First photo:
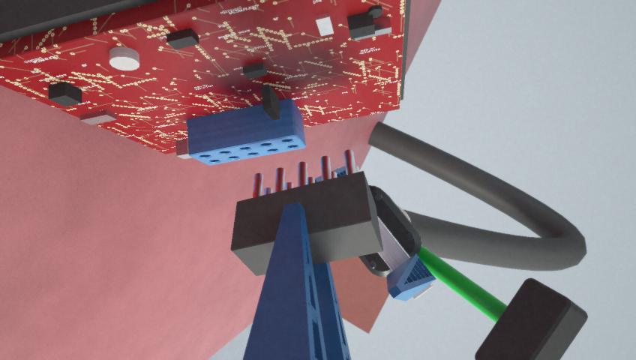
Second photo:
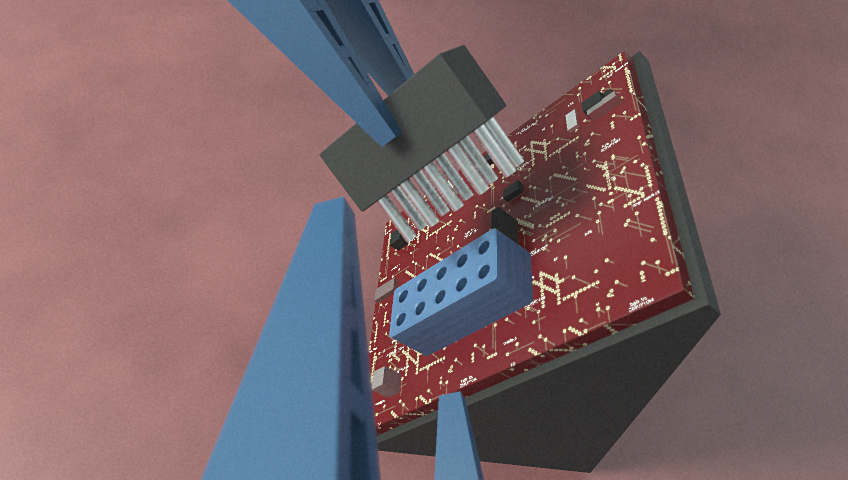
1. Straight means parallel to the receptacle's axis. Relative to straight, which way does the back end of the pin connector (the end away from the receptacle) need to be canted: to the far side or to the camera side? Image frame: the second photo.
Camera side

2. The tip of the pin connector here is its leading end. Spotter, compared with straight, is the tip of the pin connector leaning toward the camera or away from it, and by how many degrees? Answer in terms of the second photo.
Toward the camera, 23°

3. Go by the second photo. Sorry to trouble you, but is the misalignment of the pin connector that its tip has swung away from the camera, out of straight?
No

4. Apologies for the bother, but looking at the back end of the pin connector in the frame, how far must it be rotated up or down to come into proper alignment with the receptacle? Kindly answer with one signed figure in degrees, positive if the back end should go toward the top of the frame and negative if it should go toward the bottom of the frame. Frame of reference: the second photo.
-20°

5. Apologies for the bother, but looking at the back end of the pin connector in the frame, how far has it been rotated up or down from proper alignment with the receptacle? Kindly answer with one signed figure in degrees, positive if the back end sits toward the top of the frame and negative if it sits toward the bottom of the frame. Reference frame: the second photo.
+20°

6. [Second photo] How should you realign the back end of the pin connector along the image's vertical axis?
Tilt it down

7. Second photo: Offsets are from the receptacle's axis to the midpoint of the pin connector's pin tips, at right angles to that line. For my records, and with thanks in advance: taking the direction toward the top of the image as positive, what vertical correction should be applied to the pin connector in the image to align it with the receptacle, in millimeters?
-21.1 mm

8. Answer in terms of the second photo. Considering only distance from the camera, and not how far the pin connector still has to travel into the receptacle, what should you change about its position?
Move it farther from the camera

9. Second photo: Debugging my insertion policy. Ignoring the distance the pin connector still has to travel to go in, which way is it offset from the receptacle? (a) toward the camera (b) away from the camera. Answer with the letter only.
a

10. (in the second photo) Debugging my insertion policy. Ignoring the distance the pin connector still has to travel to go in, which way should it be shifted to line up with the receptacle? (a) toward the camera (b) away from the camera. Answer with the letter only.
b
